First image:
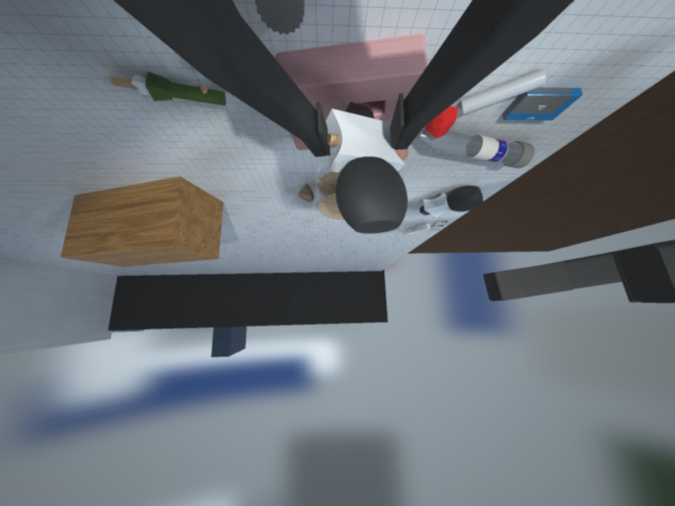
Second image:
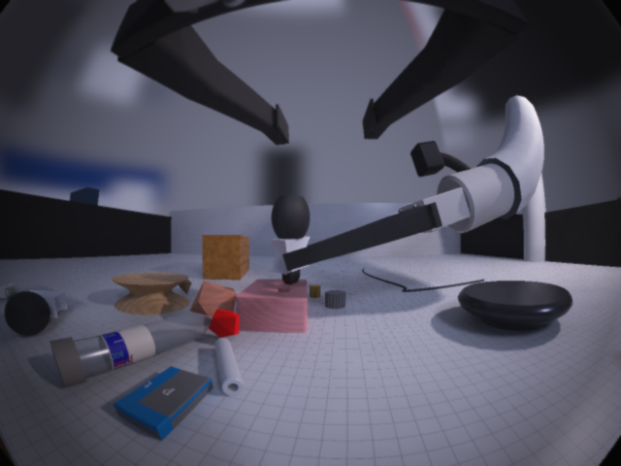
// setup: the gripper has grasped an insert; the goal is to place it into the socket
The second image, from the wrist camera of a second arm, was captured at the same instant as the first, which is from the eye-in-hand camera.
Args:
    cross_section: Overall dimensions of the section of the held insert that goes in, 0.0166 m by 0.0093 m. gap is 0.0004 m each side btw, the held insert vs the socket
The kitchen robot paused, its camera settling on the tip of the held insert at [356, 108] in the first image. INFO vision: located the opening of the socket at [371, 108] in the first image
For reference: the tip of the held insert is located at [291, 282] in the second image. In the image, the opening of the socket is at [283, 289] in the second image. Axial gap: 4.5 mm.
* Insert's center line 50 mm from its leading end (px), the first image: [369, 180]
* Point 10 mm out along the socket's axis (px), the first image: [372, 122]
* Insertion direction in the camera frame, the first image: [-0.03, -0.97, 0.22]
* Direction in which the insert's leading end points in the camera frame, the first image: [-0.13, -0.96, 0.24]
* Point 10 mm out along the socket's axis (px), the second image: [283, 278]
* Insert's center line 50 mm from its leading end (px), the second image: [291, 228]
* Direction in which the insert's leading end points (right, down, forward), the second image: [0.00, 1.00, 0.06]
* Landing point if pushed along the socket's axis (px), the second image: [291, 287]
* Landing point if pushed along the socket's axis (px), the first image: [356, 102]
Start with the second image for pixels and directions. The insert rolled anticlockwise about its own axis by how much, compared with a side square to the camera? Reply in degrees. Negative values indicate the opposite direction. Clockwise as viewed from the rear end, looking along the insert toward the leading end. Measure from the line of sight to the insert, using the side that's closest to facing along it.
-32.5
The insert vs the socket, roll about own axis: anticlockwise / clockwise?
Clockwise
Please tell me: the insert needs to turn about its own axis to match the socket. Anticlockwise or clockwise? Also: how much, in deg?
Anticlockwise, 29.1°
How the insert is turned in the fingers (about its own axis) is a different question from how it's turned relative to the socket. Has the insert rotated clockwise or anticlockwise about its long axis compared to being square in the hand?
Clockwise
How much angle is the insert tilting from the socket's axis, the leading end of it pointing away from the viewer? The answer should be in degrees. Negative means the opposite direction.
5.9
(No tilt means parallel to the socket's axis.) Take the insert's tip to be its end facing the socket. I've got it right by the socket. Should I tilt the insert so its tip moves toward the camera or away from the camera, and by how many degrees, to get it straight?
Tip toward the camera, 5.9°
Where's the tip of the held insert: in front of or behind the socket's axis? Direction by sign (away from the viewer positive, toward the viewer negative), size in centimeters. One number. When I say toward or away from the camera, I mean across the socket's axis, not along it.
0.9
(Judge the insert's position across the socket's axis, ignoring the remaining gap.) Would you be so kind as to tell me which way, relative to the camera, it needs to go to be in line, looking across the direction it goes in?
Toward the camera
